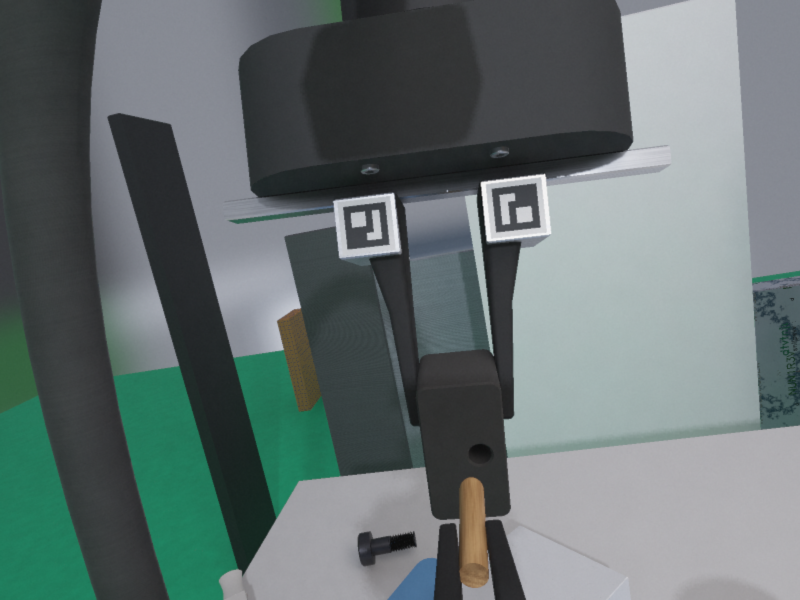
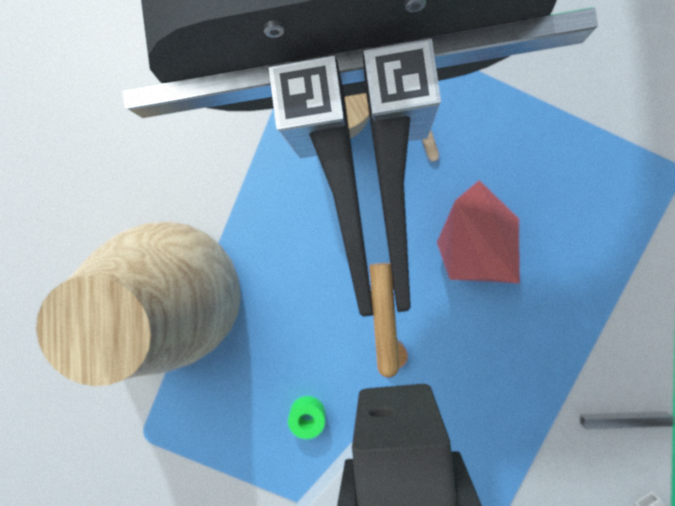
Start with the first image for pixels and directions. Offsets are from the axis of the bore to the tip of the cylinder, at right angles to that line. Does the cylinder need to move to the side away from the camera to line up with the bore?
No
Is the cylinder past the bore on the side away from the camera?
Yes
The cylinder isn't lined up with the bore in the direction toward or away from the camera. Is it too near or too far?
Too far
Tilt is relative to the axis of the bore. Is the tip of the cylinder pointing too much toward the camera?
No
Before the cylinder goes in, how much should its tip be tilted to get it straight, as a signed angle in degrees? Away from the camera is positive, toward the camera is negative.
-3°
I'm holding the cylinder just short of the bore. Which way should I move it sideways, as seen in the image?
Right.
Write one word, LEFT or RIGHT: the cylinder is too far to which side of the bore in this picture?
LEFT
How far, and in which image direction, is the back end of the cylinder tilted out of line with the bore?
2° to the left
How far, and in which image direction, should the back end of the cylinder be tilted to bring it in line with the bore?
2° to the right
